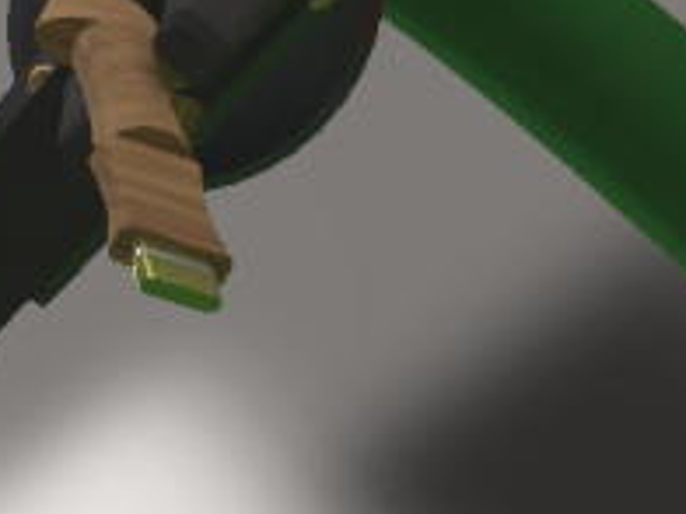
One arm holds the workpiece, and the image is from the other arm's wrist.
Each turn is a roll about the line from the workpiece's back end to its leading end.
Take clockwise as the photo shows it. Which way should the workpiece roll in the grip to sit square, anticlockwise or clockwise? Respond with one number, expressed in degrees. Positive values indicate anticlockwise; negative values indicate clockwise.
-19
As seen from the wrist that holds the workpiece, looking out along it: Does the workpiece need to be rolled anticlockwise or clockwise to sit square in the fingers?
anticlockwise
